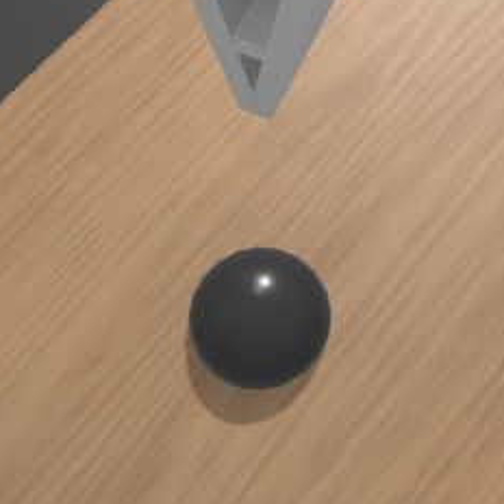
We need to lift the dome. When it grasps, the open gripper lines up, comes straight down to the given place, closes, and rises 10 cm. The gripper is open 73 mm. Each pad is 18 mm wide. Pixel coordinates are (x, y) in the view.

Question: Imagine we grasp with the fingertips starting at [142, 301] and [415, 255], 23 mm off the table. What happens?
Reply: The fingers miss it, and close on air.
